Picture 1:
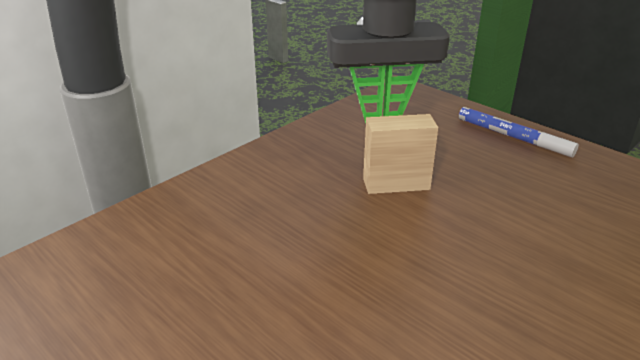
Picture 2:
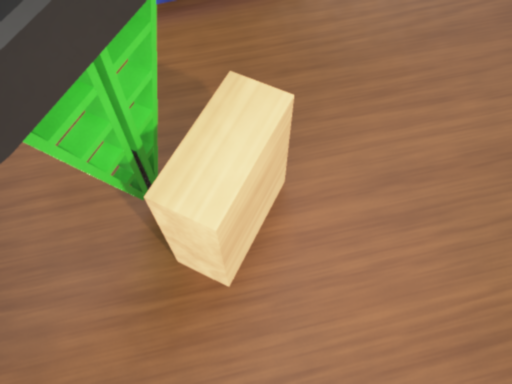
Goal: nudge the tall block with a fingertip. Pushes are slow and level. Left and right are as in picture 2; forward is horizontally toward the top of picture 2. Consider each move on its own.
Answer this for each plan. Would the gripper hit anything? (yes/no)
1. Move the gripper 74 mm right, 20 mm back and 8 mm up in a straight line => yes
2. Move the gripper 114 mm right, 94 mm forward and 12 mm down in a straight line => yes
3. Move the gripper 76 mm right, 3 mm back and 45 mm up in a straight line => yes
